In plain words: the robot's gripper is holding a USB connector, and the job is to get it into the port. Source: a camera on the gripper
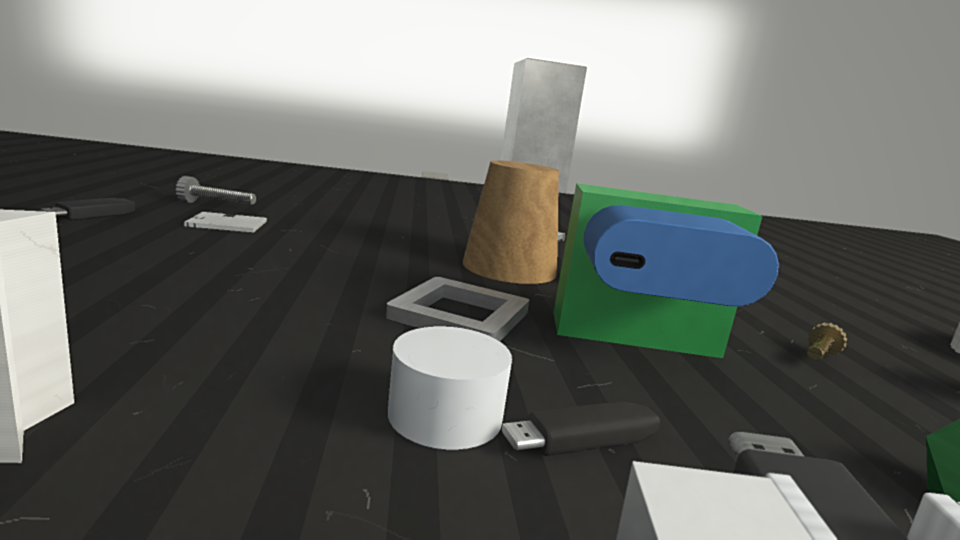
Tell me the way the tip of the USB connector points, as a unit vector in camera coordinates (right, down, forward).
[0.09, -0.28, 0.95]
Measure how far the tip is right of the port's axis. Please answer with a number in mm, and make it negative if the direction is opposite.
0.3
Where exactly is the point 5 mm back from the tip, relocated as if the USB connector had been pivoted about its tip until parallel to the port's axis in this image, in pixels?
(777, 465)
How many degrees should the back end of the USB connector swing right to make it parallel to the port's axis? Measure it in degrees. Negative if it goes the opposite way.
1
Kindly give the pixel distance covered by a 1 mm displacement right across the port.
3.5
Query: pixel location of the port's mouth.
(627, 260)
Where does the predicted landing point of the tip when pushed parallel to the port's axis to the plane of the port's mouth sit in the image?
(628, 262)
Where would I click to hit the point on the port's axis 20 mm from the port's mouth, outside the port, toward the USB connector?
(642, 281)
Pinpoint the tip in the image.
(760, 441)
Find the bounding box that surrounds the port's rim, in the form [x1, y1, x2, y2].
[612, 253, 643, 266]
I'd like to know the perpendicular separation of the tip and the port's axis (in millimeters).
0.6 mm
